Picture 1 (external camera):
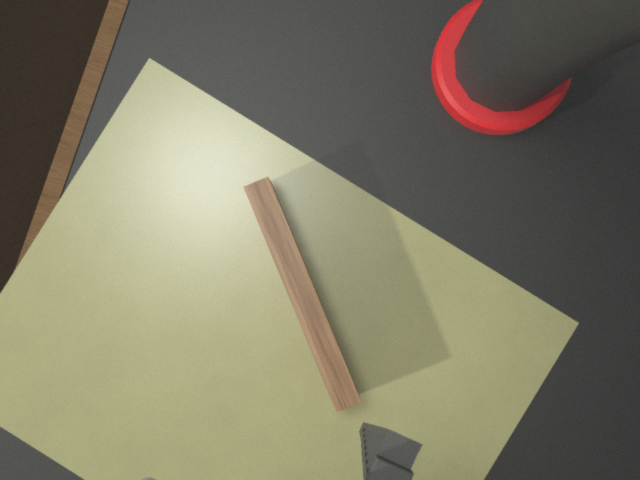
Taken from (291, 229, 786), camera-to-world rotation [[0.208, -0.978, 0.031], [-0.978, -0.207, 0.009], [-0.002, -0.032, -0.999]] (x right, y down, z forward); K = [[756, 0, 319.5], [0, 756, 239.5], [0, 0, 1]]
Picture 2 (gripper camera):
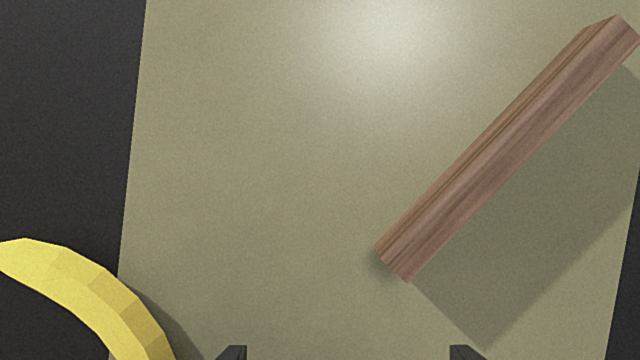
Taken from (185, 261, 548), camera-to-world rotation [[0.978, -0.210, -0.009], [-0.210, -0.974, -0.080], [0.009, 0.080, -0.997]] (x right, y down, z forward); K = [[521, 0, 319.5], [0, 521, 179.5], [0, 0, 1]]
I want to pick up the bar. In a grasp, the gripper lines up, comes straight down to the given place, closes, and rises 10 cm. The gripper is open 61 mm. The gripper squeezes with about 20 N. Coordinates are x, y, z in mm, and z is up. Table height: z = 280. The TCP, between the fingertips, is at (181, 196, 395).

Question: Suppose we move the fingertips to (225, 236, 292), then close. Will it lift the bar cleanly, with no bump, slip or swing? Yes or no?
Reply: No
